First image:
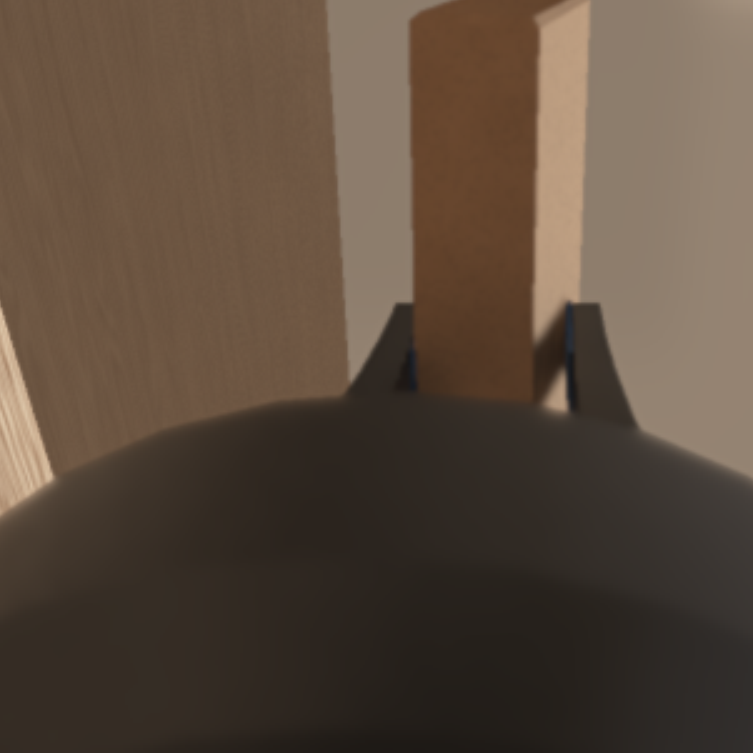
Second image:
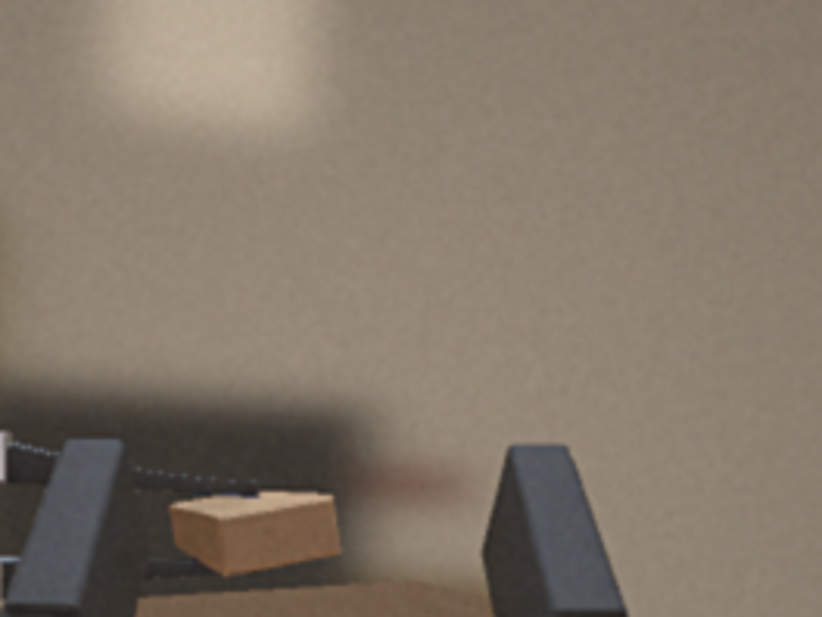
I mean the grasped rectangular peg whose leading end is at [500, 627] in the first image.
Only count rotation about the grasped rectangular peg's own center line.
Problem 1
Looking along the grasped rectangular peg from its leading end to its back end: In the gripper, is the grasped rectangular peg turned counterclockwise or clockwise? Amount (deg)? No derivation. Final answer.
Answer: 12 deg counterclockwise
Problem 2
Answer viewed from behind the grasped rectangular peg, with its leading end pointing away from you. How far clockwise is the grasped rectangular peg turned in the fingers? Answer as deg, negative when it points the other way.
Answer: 12
